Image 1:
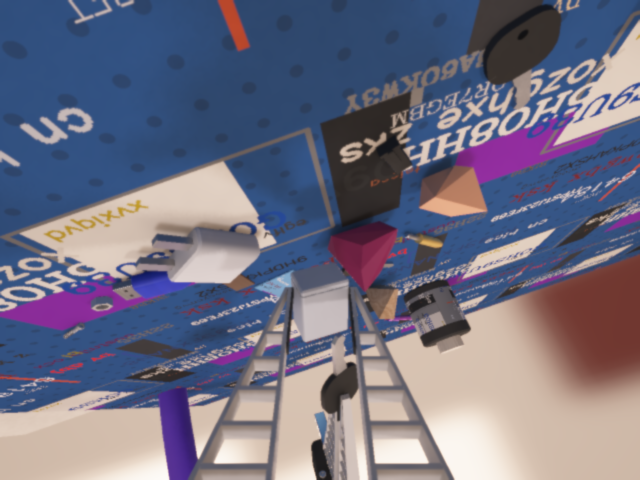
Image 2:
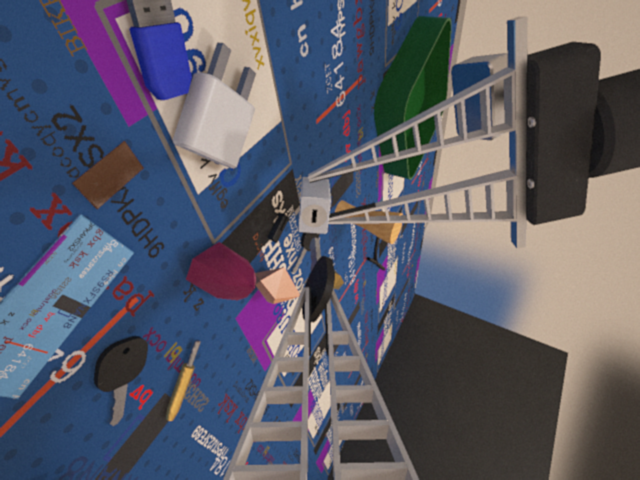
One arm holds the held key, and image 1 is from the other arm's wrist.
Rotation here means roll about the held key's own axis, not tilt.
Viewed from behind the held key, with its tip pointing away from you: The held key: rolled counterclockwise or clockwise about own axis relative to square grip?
clockwise
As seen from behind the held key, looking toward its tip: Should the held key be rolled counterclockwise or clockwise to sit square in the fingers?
counterclockwise
